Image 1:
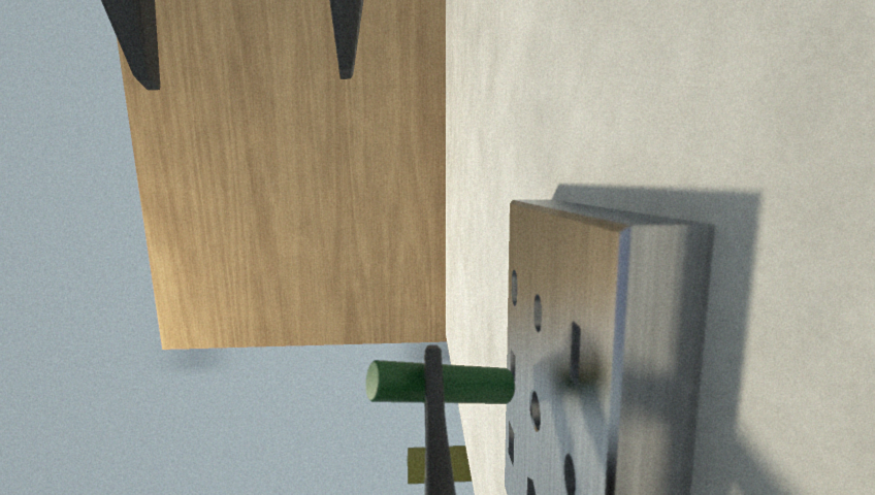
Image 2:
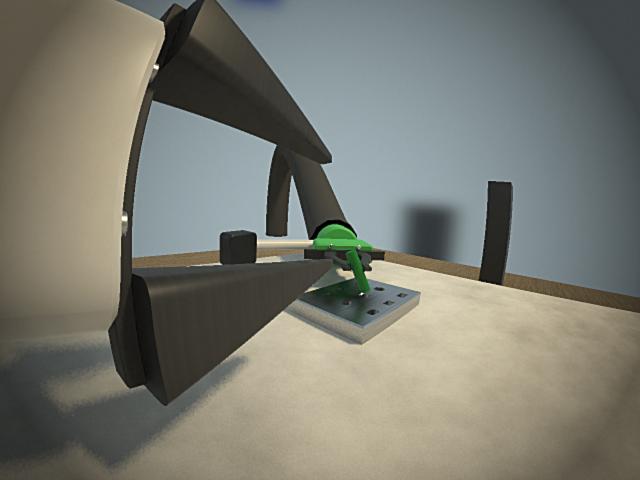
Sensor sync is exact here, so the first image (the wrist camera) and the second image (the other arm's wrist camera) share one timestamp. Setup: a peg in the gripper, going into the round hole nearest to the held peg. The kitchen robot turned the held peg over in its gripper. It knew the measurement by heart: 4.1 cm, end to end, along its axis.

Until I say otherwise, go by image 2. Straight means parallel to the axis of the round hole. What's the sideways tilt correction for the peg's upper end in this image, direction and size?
Right, 25.4°
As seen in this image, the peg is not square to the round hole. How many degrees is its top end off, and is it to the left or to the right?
25.4 degrees, to the left
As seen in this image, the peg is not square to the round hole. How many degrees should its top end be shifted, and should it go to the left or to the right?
25.4 degrees, to the right
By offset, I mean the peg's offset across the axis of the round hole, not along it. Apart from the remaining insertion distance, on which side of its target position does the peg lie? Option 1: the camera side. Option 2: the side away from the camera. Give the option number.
1
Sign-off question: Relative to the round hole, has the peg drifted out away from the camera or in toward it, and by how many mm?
In toward the camera, 7.0 mm
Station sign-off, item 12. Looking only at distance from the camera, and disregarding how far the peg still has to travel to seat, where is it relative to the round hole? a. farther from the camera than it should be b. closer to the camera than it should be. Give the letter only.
b
